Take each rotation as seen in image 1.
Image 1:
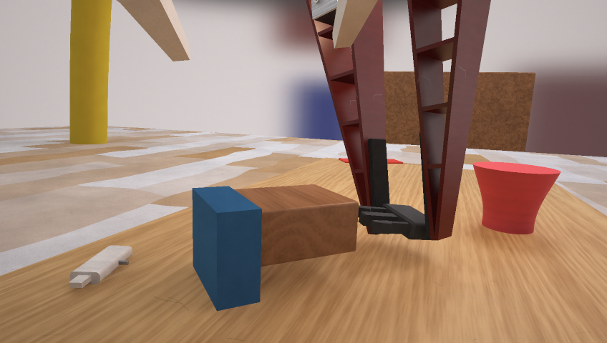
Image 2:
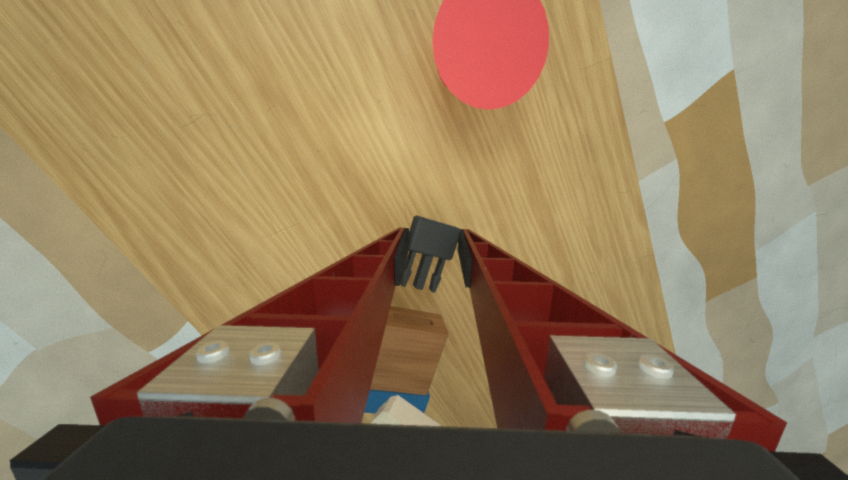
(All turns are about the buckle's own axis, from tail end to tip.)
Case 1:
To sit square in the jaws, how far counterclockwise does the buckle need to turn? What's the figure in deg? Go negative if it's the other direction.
22

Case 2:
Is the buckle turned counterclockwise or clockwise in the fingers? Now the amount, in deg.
22° clockwise
